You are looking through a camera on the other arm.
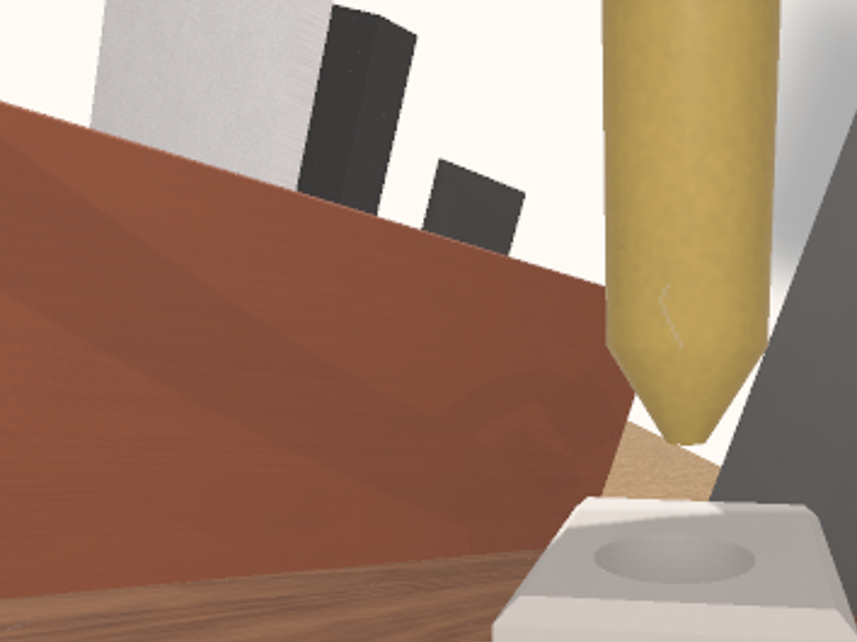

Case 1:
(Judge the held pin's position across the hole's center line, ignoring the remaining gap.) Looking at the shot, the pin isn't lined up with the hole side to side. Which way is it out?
Right
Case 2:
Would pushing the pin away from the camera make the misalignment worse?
No
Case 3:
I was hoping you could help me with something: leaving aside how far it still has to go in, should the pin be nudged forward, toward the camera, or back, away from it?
back
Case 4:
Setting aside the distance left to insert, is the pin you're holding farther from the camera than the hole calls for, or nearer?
Nearer
